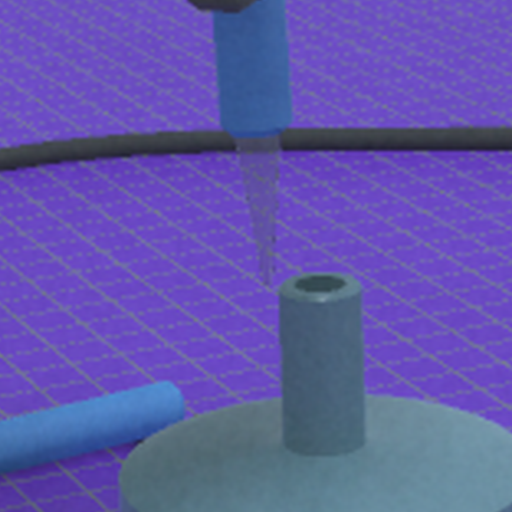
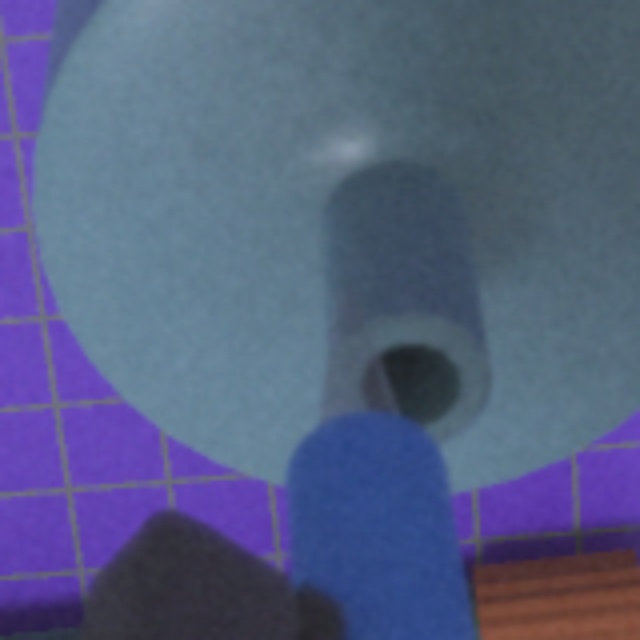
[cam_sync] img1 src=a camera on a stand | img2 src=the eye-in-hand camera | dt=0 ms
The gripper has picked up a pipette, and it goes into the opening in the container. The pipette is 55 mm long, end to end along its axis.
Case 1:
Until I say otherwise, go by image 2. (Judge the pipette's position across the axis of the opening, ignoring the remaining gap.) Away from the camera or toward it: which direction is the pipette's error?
Toward the camera.

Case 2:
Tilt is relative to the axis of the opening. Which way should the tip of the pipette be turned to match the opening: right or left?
Right

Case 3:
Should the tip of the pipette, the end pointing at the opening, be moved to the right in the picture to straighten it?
Yes

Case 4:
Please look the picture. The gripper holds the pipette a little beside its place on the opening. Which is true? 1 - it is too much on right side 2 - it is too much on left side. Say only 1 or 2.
2

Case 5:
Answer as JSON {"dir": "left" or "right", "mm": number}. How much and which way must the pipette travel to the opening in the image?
{"dir": "right", "mm": 3}
